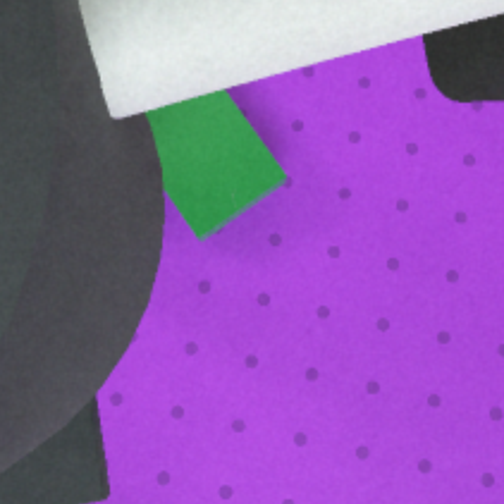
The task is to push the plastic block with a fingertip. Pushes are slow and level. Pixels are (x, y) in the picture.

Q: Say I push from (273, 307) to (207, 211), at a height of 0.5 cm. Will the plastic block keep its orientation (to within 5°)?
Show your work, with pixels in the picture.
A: In the picture, it goes mostly up.
The center of mass is at (198, 146).
The push's line passes left of the center of mass.
Pushing up, left of the center of mass, turns it clockwise.
Answer: No
